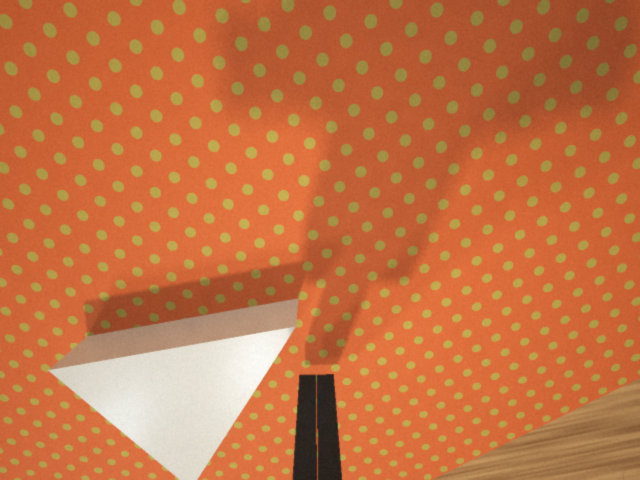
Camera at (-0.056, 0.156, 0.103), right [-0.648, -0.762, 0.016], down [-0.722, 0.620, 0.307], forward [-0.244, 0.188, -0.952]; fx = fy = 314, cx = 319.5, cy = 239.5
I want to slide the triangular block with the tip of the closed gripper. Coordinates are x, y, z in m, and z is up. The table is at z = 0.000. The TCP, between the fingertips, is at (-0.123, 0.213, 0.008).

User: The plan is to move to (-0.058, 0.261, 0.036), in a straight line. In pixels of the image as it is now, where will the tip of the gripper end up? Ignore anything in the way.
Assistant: (20, 409)

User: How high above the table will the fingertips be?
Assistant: 0.036 m

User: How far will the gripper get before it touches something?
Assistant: About 0.016 m
